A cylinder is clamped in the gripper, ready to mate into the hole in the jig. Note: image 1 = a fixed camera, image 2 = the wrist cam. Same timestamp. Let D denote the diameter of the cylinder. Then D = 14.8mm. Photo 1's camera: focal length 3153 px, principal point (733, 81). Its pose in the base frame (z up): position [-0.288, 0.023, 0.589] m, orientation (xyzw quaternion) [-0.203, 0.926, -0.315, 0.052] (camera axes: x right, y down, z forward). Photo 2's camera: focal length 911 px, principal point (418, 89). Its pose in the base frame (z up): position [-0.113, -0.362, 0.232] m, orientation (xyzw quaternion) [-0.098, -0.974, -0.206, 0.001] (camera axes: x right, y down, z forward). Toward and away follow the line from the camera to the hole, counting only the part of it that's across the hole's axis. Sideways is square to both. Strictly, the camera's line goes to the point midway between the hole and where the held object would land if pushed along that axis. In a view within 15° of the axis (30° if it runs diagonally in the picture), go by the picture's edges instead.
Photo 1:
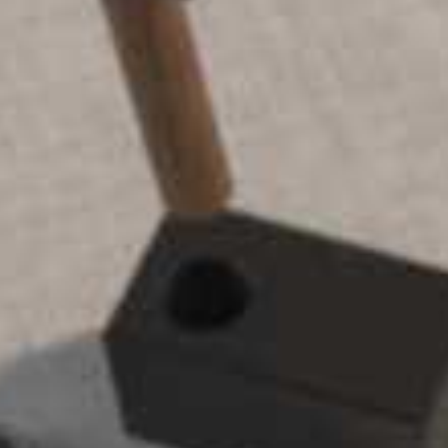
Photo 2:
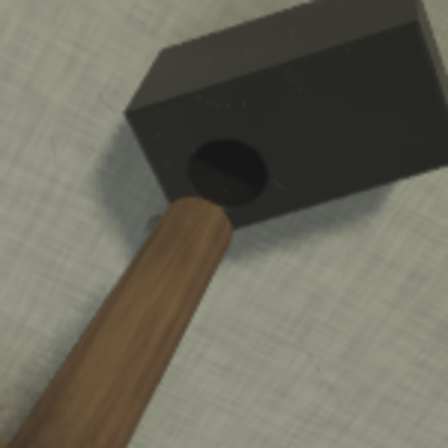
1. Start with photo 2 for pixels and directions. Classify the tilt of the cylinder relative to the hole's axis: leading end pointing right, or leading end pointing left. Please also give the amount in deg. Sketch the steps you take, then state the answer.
Leading end at (197, 226)
50 mm back along its center line: (98, 396)
If it were straight, that would be at (140, 402)
The difference has a component of 41.5 px left
At about 6.65 px/mm, that's 41.5 / 6.65 = 6.2 mm
Its rear end leans asin(6.2 / 50) = 7° that way, so its leading end points right
So: 7° right
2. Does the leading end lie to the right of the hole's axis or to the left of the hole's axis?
left
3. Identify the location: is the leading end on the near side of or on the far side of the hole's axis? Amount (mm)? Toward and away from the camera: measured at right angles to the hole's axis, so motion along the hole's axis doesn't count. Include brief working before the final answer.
Photo 2: leading end at (197, 226), hole at (227, 175)
Photo 1: leading end at (198, 195), hole at (205, 293)
Let g be the gap along the axis, d the offset away from photo 2's camera, and s the offset to the right in photo 2
s ≈ -2.8 mm
In photo 2 it looks 11.6 mm out along the axis: 0.5 g + 0.86 d + 0.01 s = 11.6
In photo 1 it looks 19.4 mm out along the axis: 0.56 g - 0.29 d - 0.78 s = 19.4
Solving: g = 29.0 mm, d = -3.3 mm
So: 3.3 mm to the near side
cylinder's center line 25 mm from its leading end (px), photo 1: (174, 112)
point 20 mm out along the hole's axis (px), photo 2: (214, 220)
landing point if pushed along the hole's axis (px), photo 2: (220, 160)
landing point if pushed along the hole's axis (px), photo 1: (213, 276)
